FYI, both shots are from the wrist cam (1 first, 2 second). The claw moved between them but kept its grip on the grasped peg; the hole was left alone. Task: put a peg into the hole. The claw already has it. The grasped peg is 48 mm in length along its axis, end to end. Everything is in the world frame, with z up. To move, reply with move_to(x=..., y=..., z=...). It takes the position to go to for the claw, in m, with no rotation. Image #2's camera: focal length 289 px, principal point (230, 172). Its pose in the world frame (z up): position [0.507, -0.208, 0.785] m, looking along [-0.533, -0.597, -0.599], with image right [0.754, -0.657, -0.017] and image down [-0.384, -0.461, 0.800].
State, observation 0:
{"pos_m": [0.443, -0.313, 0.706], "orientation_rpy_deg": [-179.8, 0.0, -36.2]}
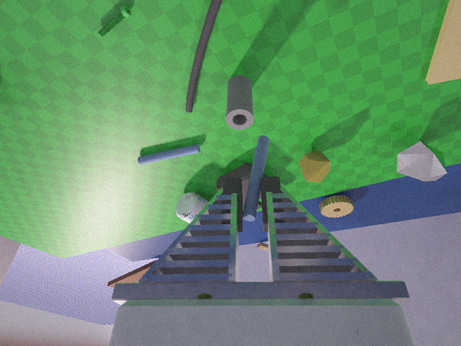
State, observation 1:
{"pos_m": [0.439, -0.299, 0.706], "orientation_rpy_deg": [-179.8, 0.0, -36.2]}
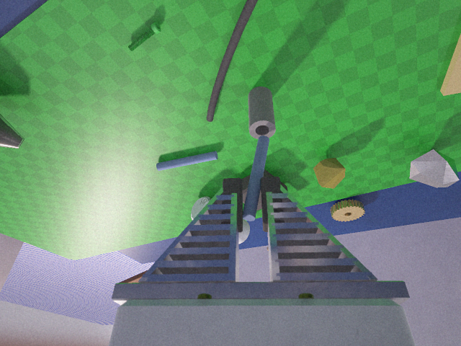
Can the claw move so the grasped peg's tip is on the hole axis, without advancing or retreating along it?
move_to(x=0.441, y=-0.296, z=0.706)
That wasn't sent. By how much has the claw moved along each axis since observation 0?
[-0.004, 0.014, 0.000]
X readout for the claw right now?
0.439
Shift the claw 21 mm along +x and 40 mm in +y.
move_to(x=0.460, y=-0.259, z=0.706)
